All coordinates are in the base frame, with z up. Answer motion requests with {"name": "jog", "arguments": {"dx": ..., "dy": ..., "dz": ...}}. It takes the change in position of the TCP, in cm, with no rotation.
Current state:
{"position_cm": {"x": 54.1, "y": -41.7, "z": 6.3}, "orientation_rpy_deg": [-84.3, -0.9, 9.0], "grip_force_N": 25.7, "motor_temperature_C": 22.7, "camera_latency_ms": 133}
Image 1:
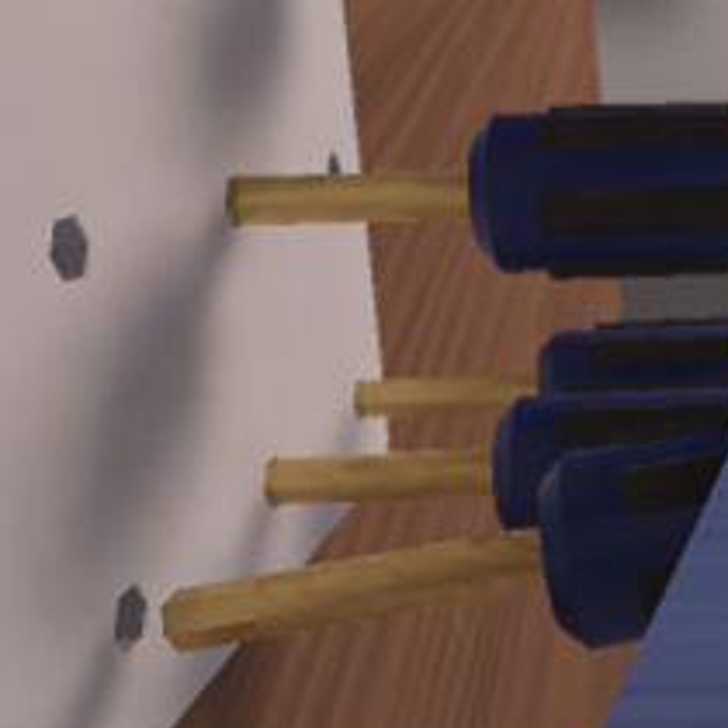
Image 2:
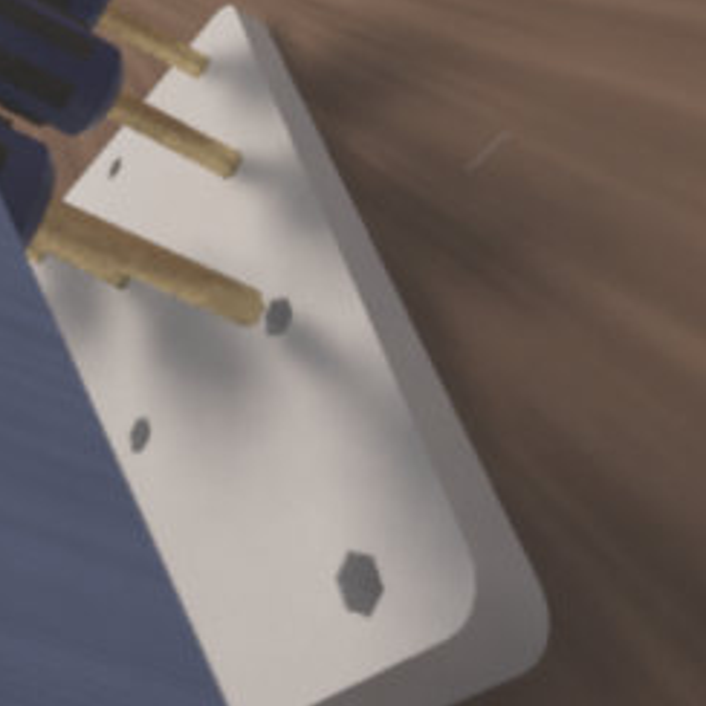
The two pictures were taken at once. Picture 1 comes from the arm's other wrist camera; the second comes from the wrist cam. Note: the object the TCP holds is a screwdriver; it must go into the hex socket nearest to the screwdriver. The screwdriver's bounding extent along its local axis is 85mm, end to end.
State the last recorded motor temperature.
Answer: 22.7 C

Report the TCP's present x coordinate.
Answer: 54.1 cm

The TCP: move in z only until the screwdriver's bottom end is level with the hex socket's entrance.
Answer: {"name": "jog", "arguments": {"dx": 0.0, "dy": 0.0, "dz": -0.5}}
